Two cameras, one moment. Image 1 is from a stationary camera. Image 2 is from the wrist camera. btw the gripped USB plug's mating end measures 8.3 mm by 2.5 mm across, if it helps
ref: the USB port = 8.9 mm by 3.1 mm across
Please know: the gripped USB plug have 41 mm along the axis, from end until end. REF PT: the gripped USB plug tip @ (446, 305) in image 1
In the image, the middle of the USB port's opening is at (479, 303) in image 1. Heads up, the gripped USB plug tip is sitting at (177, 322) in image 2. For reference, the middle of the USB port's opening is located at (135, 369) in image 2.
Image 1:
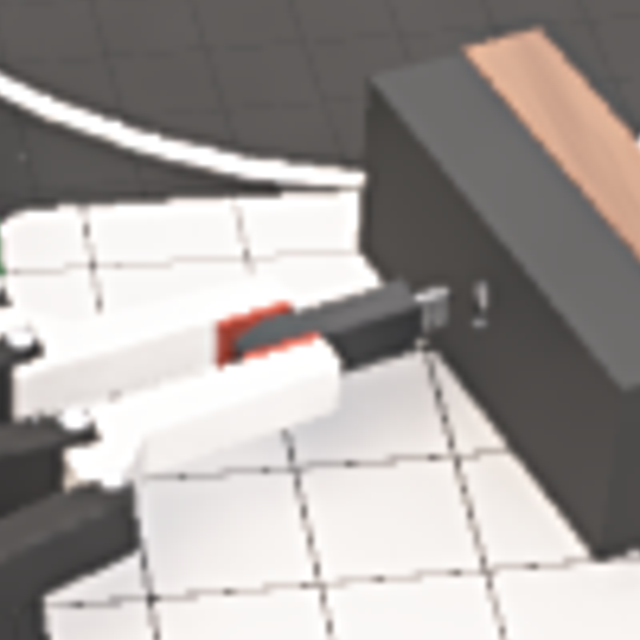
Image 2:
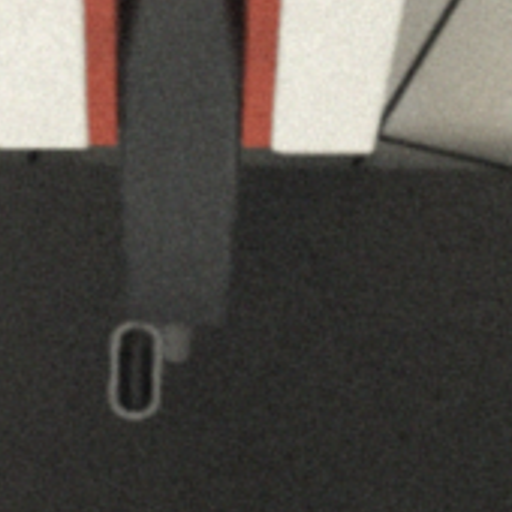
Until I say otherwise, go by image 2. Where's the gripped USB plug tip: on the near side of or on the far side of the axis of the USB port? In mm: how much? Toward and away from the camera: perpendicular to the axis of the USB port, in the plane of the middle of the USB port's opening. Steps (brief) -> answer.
Image 2: tip at (177, 322), USB port at (135, 369)
Image 1: tip at (446, 305), USB port at (479, 303)
Let g be the gap along the axis, d the offset away from image 2's camera, and s the offset to the right in image 2
s ≈ 3.4 mm
In image 2 it looks 3.8 mm out along the axis: 0.58 g + 0.81 d - 0.01 s = 3.8
In image 1 it looks 5.7 mm out along the axis: 0.91 g + 0.29 d + 0.29 s = 5.7
Solving: g = 4.8 mm, d = 1.3 mm
=> Far side, 1.3 mm
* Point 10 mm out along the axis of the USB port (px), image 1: (429, 318)
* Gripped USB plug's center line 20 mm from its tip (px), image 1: (346, 334)
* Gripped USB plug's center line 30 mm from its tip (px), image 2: (181, 62)
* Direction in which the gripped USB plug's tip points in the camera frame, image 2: [-0.01, 0.62, 0.79]
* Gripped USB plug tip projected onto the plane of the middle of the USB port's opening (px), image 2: (176, 356)
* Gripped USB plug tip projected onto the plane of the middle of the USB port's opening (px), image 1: (469, 298)
